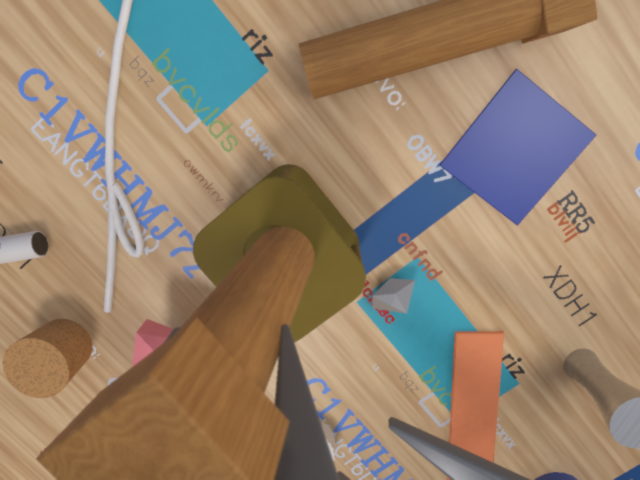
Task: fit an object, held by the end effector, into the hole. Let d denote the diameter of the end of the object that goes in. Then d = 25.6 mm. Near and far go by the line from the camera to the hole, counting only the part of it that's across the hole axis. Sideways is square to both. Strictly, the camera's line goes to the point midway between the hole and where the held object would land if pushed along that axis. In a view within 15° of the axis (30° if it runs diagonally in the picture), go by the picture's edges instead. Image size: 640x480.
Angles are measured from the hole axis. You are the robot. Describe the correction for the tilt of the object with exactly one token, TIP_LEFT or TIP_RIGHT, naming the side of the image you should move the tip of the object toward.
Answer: TIP_LEFT

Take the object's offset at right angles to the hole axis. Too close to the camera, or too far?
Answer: Too close.

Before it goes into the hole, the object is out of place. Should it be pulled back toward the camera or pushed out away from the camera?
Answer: Pushed out

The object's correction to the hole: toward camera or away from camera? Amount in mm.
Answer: Away from camera, 2 mm.

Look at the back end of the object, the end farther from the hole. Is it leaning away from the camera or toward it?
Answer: Away

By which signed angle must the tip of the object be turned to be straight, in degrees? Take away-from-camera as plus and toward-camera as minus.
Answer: +3°

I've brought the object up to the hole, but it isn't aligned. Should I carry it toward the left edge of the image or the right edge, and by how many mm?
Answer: The left edge, 4 mm

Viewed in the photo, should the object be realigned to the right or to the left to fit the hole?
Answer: Left
